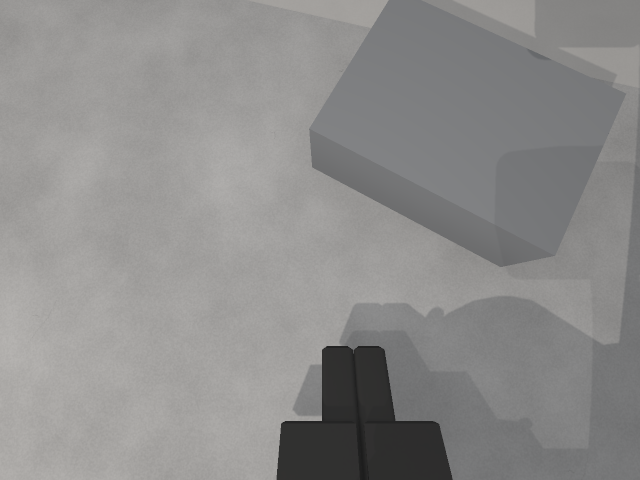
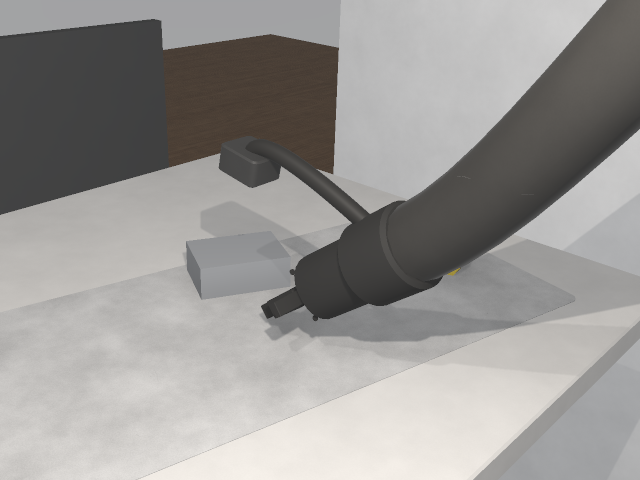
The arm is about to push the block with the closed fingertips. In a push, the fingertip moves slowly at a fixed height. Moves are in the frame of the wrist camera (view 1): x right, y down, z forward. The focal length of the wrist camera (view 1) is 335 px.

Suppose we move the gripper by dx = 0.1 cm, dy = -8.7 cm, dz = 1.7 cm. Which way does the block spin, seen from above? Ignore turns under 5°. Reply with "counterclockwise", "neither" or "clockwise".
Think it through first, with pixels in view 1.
The push goes from (352, 353) to (350, 117).
In view 1, it goes mostly up.
The center of mass is at (450, 134). Projected to the push's height, it's at (448, 138).
The push's line passes left of the center of mass.
Pushing up, left of the center of mass, turns it clockwise.
Answer: clockwise

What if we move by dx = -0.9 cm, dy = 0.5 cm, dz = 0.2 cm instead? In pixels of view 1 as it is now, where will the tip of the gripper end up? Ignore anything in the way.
(325, 366)

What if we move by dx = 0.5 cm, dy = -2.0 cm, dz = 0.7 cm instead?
(364, 291)
